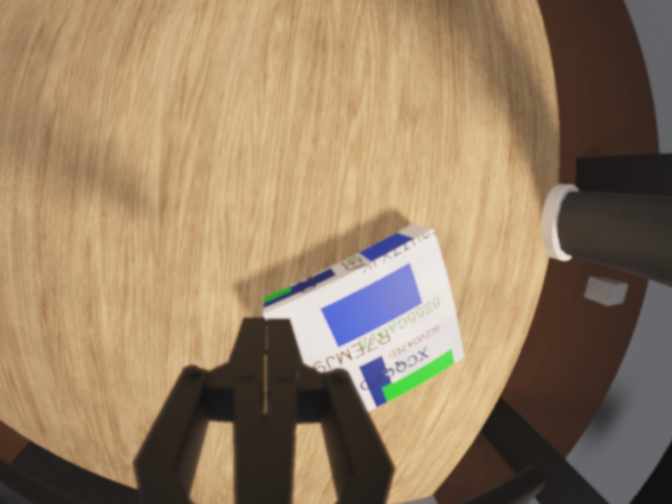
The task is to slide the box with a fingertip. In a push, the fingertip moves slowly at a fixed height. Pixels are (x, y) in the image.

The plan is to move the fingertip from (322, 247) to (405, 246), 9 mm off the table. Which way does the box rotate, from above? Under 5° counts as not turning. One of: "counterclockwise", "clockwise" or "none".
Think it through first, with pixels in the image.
In the image, it goes mostly right.
The center of mass is at (374, 334). Projected to the push's height, it's at (371, 330).
The push's line passes above the center of mass.
Pushing right, above the center of mass, turns it clockwise.
Answer: clockwise
